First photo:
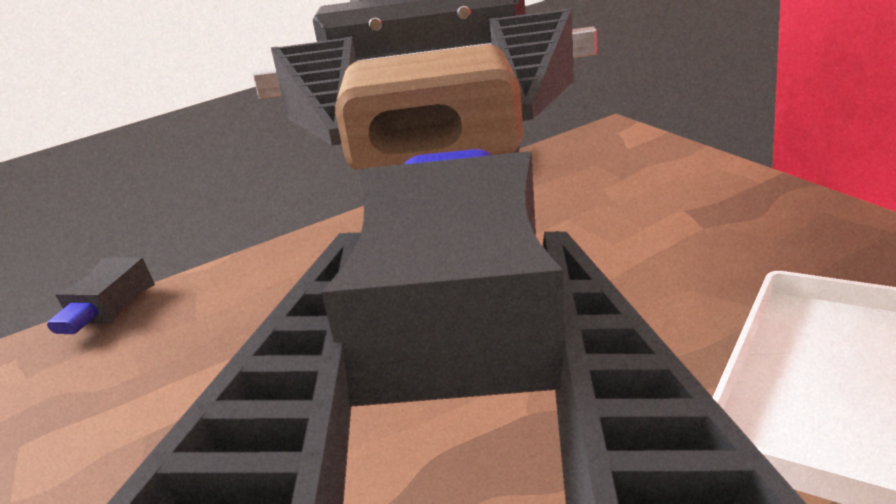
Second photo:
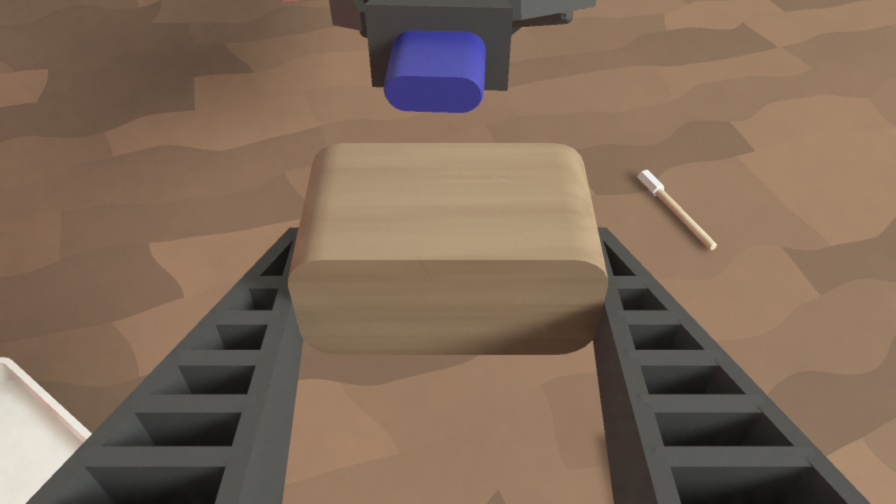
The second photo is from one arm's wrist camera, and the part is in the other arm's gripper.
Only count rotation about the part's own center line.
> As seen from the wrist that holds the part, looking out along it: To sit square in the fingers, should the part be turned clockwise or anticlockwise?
Clockwise
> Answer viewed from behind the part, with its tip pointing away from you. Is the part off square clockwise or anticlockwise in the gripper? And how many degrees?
6° anticlockwise
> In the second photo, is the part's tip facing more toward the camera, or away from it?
Toward
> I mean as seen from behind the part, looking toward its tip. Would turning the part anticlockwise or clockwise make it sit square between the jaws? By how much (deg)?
6° clockwise
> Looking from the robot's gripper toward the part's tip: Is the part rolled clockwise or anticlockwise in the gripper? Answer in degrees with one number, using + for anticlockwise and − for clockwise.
6
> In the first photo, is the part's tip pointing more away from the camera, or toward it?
Away
